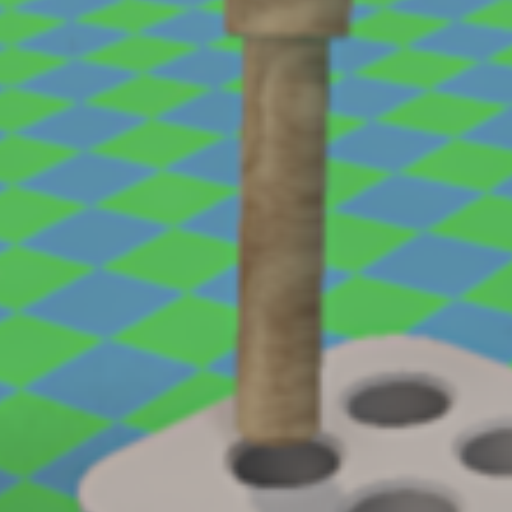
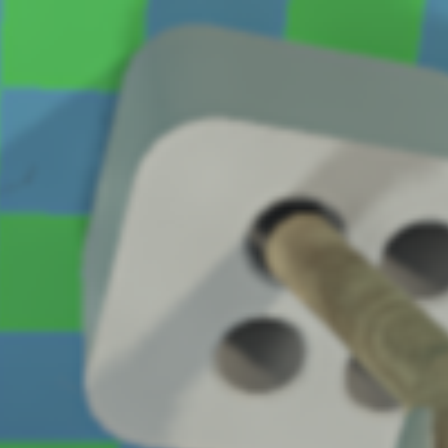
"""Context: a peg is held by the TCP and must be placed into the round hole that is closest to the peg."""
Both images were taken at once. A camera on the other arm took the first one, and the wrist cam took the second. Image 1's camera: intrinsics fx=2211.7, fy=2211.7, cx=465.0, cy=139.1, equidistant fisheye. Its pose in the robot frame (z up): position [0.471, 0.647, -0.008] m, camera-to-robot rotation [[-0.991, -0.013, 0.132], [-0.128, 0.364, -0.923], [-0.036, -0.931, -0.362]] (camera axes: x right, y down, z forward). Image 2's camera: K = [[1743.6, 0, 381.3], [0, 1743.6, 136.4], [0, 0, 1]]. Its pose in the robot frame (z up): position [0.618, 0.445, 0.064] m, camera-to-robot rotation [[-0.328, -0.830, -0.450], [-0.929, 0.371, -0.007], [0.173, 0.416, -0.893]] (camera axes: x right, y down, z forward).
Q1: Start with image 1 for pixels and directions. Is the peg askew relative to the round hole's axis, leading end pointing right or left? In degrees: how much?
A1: 6° left
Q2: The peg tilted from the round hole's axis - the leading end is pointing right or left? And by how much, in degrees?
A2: 6° left
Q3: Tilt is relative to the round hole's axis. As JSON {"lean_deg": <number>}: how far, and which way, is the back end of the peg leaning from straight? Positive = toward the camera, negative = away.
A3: {"lean_deg": -15}
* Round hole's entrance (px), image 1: (285, 457)
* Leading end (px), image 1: (277, 438)
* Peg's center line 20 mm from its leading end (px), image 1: (281, 241)
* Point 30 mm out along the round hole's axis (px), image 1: (263, 181)
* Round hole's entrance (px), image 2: (295, 243)
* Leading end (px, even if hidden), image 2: (297, 245)
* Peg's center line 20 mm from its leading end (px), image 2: (371, 315)
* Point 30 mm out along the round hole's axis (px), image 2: (332, 380)
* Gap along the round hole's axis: 2.1 mm
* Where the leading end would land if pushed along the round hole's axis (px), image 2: (295, 237)
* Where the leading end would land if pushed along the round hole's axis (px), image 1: (279, 456)
